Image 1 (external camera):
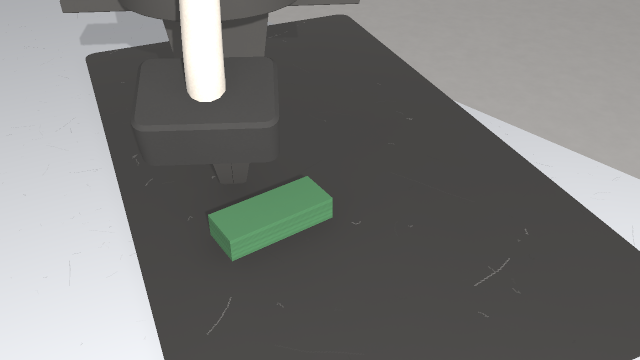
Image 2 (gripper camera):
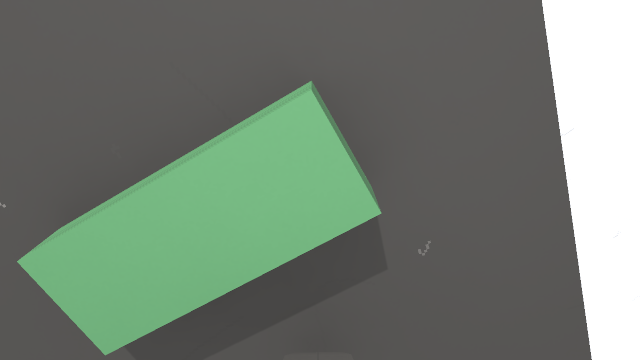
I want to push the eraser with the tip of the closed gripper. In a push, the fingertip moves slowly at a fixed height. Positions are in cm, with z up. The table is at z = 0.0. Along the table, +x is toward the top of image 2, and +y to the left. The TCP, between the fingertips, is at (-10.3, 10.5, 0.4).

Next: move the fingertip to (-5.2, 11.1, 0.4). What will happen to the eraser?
It slides, and turns counterclockwise by about 40° (seen from above).
